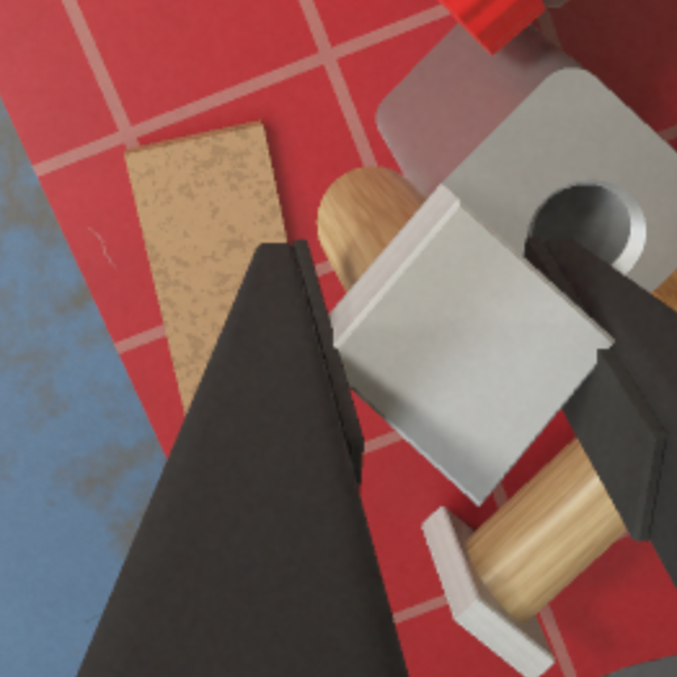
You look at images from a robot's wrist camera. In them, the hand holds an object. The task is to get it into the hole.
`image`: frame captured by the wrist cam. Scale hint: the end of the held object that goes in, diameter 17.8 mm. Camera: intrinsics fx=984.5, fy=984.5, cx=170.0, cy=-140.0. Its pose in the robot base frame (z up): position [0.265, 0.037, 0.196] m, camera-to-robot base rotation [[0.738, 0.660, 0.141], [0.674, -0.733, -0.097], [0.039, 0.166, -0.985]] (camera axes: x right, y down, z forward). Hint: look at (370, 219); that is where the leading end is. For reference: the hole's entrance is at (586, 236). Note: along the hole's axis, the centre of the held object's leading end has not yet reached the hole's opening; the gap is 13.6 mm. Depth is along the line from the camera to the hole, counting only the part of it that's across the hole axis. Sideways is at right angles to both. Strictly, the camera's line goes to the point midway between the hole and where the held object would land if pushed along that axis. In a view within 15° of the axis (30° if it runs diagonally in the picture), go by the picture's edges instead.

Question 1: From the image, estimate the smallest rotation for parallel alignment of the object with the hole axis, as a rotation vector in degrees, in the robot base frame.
[9, 9, 0]
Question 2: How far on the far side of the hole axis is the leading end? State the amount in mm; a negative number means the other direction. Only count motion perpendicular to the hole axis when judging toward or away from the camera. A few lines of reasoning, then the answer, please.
Leading end at (370, 219), hole at (586, 236)
Gap along the axis ≈ 13.6 mm
Pushed straight in, it lands at (351, 178)
Its miss has a component of 173.6 px closer to the camera
Scale that way ≈ 5.19 px/mm
Offset = 173.6 / 5.19 = 33.4 mm
Answer: -33.4
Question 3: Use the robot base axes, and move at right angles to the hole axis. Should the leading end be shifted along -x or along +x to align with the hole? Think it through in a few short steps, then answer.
Move right ≈ 28.8 mm, along [0.24, 0.97, 0.00]
Move farther from the camera ≈ 33.4 mm, along [0.97, -0.24, 0.00]
x: 28.8 × 0.24 + 33.4 × 0.97 = 39.3 mm
Answer: +x
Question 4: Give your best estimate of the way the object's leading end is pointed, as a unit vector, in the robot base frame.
[0.16, -0.16, -0.97]
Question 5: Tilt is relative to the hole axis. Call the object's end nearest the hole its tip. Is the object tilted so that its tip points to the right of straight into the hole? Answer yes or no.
no
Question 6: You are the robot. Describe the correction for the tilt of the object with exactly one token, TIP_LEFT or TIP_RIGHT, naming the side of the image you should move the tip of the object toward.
TIP_RIGHT
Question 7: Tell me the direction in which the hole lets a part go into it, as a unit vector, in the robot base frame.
[0.00, 0.00, -1.00]
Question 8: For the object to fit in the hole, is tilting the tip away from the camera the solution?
No
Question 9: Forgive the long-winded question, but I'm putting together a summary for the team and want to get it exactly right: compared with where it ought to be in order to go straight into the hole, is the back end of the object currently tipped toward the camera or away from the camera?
Toward
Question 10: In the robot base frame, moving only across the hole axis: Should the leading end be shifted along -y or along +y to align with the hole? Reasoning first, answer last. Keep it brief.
Move right ≈ 28.8 mm, along [0.24, 0.97, 0.00]
Move farther from the camera ≈ 33.4 mm, along [0.97, -0.24, 0.00]
y: 28.8 × 0.97 + 33.4 × -0.24 = 19.9 mm
Answer: +y
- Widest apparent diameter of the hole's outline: 102 px
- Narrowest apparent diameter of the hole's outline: 90 px
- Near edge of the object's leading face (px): (345, 183)
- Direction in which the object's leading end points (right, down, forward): [-0.03, 0.06, 1.00]
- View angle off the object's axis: 21°
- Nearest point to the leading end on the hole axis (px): (624, 281)
